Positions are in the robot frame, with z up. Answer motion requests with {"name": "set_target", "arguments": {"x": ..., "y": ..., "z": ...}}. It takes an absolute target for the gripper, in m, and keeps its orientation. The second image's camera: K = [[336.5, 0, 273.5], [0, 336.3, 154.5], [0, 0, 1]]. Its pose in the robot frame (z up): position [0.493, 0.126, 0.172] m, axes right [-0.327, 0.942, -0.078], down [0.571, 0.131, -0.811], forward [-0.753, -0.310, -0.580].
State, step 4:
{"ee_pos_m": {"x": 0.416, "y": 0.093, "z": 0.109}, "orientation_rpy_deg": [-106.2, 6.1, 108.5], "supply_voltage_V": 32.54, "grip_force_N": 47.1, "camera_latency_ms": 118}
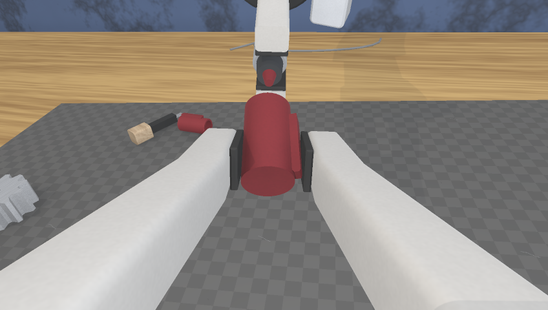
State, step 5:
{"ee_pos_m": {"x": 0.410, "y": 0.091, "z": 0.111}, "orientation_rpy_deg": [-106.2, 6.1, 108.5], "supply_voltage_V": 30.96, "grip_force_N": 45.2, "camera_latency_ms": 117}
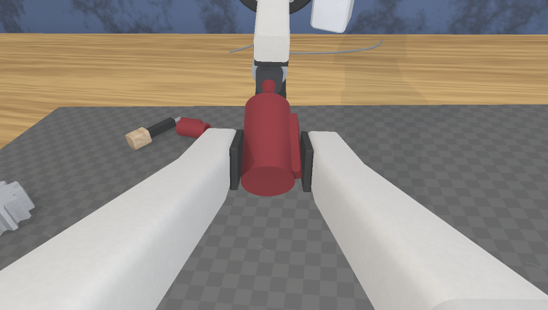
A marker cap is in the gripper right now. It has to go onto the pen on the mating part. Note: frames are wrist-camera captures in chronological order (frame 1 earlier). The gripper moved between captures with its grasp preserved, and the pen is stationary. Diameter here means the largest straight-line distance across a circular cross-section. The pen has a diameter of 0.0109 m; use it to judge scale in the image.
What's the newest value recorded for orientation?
[-106.2, 6.1, 108.5]
